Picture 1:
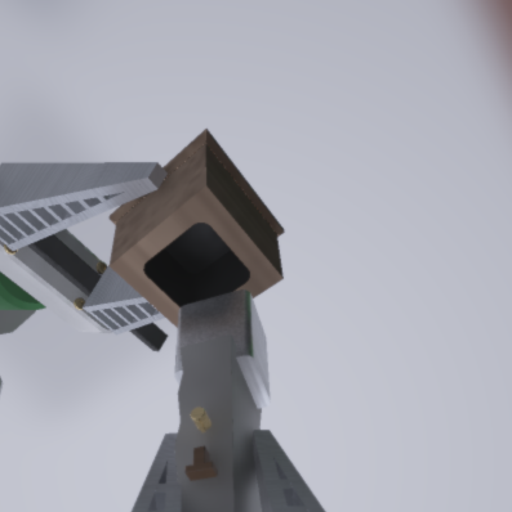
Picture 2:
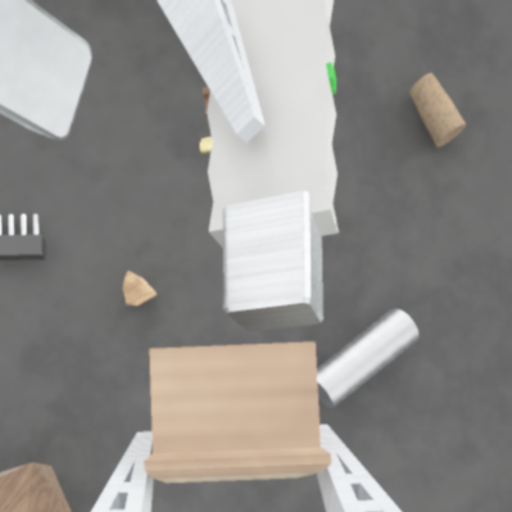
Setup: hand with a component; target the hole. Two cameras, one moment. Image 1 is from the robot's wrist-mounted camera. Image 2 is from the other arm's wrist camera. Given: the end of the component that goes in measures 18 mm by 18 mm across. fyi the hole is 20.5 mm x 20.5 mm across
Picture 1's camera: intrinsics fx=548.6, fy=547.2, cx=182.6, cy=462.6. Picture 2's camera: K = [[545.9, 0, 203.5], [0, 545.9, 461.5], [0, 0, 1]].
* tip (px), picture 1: (223, 323)
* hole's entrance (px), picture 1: (197, 272)
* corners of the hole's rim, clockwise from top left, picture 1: (138, 268), (202, 217), (255, 276), (192, 319)
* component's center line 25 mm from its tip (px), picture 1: (223, 401)
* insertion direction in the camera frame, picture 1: [0.02, -0.81, 0.59]
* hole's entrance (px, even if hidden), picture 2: (229, 365)
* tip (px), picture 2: (275, 318)
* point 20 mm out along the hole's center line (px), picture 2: (225, 273)
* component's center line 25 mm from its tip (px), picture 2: (273, 202)
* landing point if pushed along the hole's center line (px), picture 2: (277, 363)
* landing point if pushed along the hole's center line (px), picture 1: (222, 298)
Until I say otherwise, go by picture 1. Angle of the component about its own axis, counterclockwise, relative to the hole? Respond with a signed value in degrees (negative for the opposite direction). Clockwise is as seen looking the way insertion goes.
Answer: -20
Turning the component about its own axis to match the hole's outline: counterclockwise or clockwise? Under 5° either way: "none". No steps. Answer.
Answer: counterclockwise
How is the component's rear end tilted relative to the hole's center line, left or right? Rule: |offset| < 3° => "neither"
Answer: neither
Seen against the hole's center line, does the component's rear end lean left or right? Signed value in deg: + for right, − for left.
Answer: -1
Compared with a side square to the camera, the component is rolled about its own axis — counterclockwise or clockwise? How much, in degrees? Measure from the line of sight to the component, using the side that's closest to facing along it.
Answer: 17° counterclockwise
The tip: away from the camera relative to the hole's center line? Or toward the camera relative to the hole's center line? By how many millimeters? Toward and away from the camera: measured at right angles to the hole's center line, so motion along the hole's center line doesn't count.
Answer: 8.0 mm away
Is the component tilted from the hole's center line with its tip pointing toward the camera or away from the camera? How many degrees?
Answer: 3° toward
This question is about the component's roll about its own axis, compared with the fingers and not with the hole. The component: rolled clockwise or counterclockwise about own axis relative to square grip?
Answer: counterclockwise
